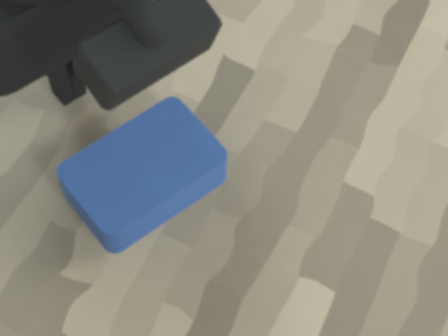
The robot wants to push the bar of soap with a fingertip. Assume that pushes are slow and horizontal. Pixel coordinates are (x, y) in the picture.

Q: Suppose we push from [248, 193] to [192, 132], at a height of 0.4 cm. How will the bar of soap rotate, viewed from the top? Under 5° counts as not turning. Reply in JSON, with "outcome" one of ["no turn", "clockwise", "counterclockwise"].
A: {"outcome": "counterclockwise"}
